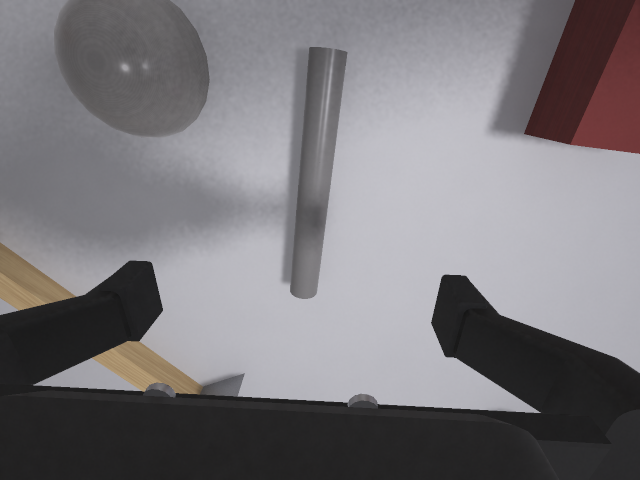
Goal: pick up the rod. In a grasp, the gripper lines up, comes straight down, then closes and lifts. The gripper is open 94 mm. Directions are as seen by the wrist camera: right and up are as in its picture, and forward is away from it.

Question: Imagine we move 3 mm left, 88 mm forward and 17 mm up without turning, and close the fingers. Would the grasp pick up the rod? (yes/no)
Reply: yes

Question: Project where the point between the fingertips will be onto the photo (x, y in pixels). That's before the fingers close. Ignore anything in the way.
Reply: (302, 241)

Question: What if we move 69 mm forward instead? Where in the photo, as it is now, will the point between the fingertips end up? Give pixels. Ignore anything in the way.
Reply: (305, 272)

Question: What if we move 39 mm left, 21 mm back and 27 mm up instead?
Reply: (144, 206)
